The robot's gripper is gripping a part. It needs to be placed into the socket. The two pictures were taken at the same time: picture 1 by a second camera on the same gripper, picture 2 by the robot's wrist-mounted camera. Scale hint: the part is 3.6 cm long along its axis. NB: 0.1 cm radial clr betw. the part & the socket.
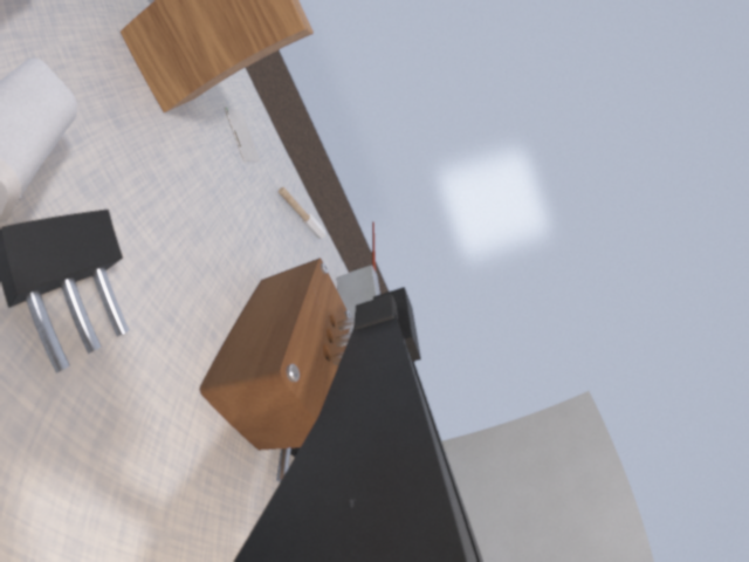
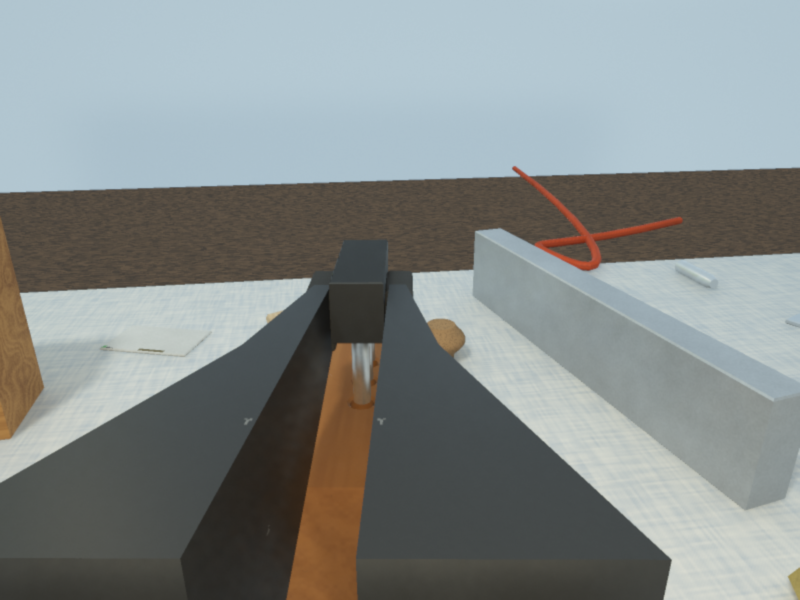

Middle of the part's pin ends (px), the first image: (336, 342)
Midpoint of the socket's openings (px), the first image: (330, 335)
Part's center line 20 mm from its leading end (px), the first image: (377, 330)
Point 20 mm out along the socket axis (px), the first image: (369, 324)
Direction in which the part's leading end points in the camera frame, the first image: [-0.94, 0.30, 0.17]
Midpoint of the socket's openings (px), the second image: (364, 380)
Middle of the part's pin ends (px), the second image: (365, 378)
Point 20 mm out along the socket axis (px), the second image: (362, 319)
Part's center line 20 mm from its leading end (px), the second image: (363, 314)
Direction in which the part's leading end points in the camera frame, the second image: [0.01, 0.93, 0.37]
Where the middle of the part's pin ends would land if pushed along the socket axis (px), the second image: (365, 389)
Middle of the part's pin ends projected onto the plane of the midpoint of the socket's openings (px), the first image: (329, 344)

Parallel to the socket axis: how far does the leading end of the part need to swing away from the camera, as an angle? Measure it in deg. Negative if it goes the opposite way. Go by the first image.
0.0

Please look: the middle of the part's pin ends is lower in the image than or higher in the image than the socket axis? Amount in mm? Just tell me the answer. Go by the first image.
4 mm lower

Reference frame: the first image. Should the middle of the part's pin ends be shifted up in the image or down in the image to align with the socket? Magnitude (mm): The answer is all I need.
4 mm up

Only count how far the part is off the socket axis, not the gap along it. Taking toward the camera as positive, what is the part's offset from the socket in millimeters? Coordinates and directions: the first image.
4 mm
